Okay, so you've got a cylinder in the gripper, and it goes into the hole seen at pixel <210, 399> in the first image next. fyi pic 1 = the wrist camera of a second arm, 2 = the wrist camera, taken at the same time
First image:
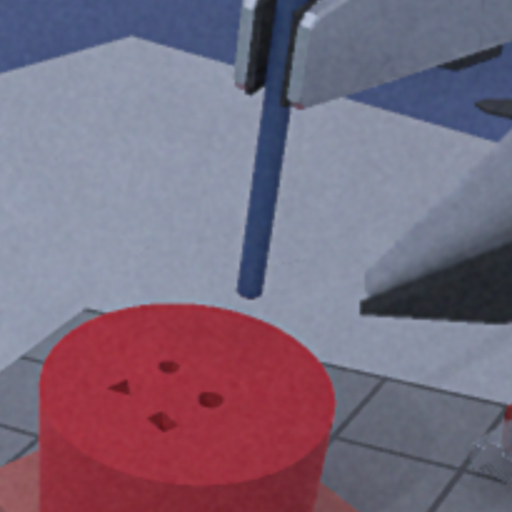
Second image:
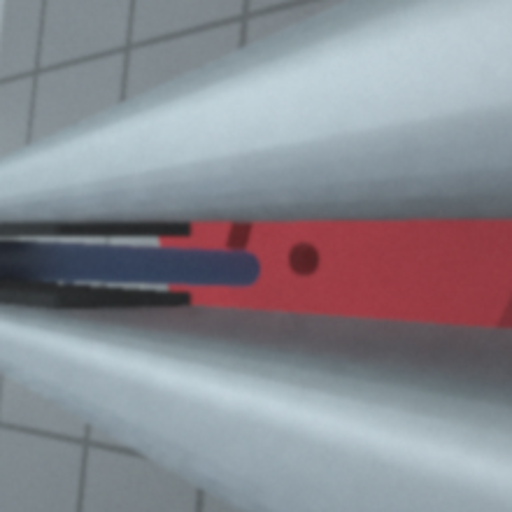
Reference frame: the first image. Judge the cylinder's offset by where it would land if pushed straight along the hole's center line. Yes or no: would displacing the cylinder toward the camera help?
Yes

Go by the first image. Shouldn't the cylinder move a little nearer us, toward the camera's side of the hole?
Yes

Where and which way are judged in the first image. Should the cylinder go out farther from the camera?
No

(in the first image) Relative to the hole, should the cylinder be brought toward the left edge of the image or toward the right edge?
It should be brought toward the left edge.

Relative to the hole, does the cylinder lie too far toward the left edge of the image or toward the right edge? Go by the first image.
It lies too far toward the right edge.

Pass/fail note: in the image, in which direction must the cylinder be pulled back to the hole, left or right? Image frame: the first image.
Left

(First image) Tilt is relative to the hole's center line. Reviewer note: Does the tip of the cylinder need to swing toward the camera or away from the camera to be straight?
The tip needs to swing 5° away from the camera.

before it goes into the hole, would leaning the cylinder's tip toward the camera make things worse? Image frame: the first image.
yes
